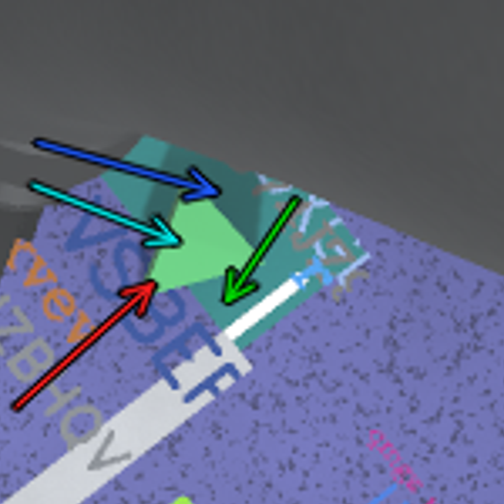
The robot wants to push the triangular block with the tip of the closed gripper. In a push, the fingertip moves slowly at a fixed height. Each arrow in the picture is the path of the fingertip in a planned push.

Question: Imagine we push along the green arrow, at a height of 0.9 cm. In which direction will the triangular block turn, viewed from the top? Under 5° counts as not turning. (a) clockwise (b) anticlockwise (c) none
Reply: a
